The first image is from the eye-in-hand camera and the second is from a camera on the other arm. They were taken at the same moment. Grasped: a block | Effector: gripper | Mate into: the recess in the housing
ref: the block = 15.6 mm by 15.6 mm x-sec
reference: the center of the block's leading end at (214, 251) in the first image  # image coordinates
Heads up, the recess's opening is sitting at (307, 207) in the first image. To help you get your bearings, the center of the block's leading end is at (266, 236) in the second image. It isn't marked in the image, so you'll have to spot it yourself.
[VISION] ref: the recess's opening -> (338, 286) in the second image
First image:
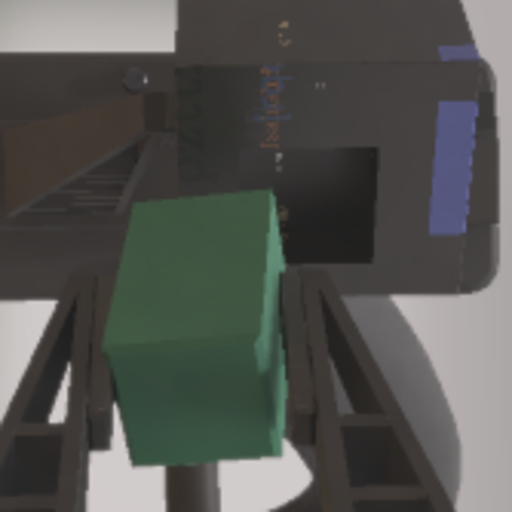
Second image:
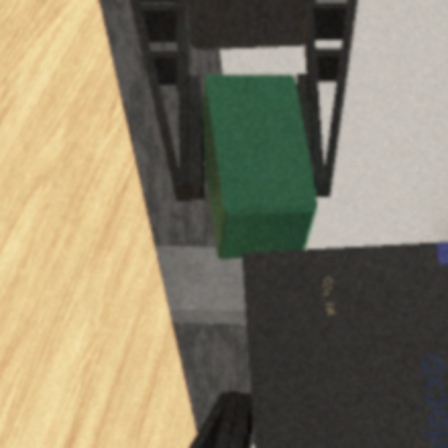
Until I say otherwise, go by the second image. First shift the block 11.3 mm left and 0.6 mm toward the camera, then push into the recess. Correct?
No. That move goes the wrong way. Swing the block's rear end 4° right, pivoting on its tip. Roll it 8° clockwise, as seen from its rear end. Move the block 11.3 mm right and 0.6 mm toward the camera. Then guide it straight in.
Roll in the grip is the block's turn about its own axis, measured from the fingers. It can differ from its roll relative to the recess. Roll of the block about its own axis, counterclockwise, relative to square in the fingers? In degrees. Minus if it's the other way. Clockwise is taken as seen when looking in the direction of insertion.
+8
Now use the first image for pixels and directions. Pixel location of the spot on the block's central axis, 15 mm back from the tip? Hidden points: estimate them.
(204, 328)
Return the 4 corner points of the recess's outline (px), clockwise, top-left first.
(239, 149), (379, 147), (372, 263), (240, 265)
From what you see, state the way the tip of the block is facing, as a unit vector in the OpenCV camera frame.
[0.08, -0.56, 0.83]
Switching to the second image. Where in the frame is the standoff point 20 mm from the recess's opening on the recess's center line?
(328, 184)
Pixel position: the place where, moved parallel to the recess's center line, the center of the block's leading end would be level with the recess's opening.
(271, 293)
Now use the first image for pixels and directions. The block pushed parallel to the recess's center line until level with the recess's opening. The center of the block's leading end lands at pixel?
(213, 200)
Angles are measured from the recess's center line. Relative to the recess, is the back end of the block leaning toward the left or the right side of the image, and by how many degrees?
Toward the left side, 4 degrees
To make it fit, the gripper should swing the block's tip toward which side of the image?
Left
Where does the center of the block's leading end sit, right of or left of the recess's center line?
left
